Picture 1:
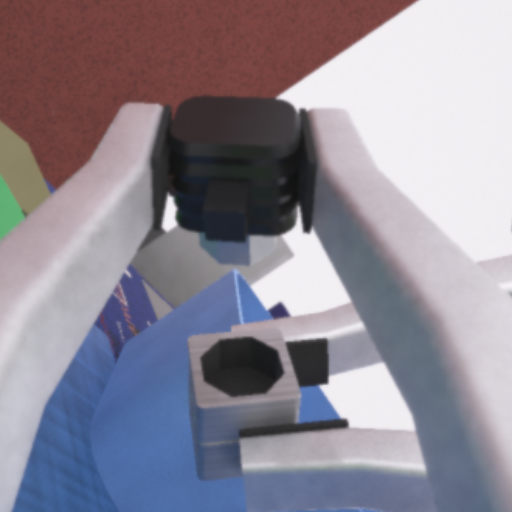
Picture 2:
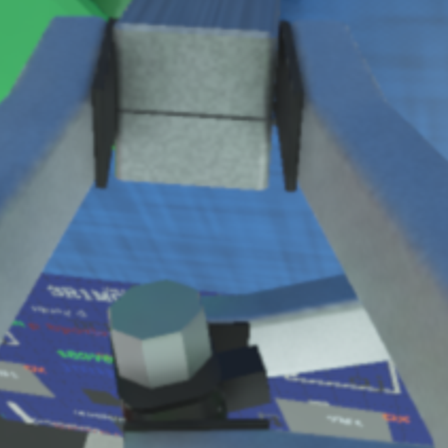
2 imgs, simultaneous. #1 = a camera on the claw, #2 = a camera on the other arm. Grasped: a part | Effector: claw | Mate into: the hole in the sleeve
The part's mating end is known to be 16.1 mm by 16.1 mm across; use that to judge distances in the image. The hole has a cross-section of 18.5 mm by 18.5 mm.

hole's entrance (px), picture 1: [241, 365]
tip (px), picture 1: [238, 239]
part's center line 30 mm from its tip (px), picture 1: [234, 124]
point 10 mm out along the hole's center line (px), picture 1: [243, 331]
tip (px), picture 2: [154, 308]
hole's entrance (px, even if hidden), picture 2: [198, 152]
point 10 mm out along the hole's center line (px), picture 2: [196, 208]
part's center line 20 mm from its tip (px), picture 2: [171, 396]
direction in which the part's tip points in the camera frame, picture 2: [-0.13, -0.89, -0.43]
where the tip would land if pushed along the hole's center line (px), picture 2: [156, 149]
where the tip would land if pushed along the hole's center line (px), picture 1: [235, 345]
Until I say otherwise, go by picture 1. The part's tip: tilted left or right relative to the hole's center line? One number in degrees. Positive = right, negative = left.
3
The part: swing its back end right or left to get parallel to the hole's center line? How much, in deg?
right, 3°
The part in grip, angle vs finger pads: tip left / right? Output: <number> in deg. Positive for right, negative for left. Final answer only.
3
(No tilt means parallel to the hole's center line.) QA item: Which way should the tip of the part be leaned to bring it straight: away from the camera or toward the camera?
The tip should be leaned 9° toward the camera.
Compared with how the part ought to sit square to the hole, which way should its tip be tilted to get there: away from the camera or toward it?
Toward it
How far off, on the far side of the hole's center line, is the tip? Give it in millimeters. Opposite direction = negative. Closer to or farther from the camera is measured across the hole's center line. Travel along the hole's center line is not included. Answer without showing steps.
6
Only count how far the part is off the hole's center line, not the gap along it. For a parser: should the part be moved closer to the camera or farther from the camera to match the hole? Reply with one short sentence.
It should be moved closer to the camera.
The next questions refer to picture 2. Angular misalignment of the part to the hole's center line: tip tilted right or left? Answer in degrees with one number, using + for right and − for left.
-9
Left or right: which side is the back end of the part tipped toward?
Right
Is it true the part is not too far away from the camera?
No
